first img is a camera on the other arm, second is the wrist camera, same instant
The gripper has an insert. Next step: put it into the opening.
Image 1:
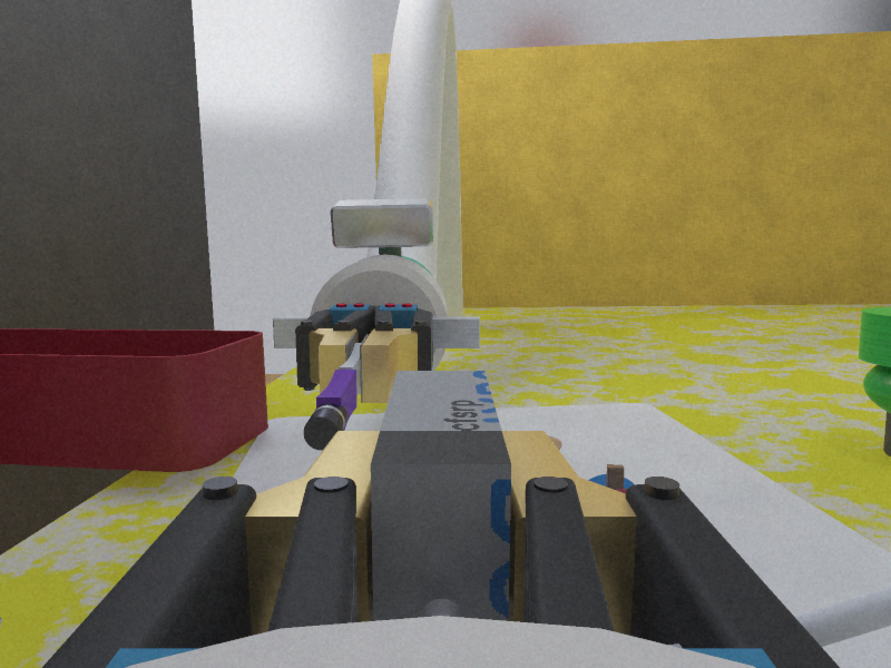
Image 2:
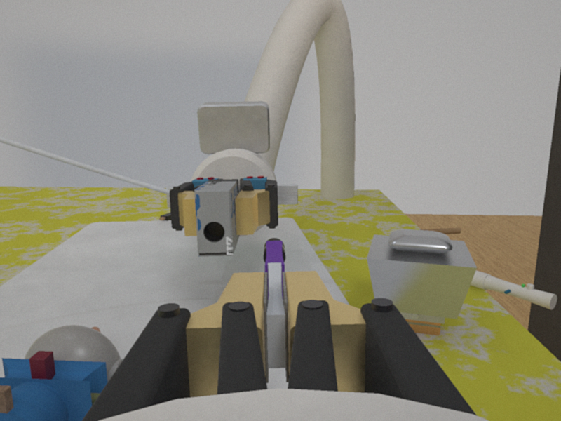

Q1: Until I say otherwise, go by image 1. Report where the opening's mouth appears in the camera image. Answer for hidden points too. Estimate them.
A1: (441, 468)

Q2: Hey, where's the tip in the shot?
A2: (321, 433)

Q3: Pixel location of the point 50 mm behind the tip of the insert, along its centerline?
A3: (347, 385)

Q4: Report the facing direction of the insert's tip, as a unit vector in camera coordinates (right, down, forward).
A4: [0.00, 0.17, -0.98]

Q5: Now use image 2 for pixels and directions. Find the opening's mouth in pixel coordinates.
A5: (214, 232)

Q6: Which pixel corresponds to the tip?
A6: (274, 247)

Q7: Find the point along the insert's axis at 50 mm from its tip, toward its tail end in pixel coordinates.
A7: (275, 286)

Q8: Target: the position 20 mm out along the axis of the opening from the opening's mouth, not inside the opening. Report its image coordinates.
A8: (208, 241)

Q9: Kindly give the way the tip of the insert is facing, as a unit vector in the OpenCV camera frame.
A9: [-0.01, -0.17, 0.98]

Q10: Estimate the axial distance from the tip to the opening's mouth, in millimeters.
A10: 28 mm

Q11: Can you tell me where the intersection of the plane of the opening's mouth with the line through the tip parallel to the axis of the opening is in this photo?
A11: (273, 233)

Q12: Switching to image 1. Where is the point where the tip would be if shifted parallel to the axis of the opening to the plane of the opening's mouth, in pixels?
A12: (298, 475)

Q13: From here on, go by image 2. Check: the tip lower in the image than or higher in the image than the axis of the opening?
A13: Lower

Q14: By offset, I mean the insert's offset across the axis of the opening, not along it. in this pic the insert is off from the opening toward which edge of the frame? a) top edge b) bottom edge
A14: b

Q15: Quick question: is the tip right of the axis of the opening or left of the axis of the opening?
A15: Right
